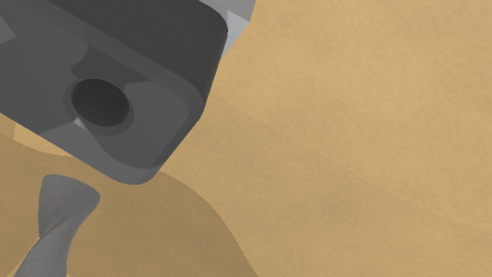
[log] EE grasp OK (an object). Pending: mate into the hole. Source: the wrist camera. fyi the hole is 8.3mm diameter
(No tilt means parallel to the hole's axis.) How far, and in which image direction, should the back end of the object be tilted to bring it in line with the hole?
6° to the left

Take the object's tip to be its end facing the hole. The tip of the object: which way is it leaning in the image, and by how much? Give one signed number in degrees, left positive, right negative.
6°

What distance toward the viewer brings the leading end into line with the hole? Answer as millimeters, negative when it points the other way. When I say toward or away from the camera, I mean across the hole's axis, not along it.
2

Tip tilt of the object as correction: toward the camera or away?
As correction, the tip should be tilted 3° toward the camera.

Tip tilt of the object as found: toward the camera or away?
As found, the tip is tilted 3° away from the camera.
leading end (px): (71, 187)
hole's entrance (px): (98, 107)
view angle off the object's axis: 45°
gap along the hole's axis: 14 mm
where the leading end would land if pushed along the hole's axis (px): (102, 119)
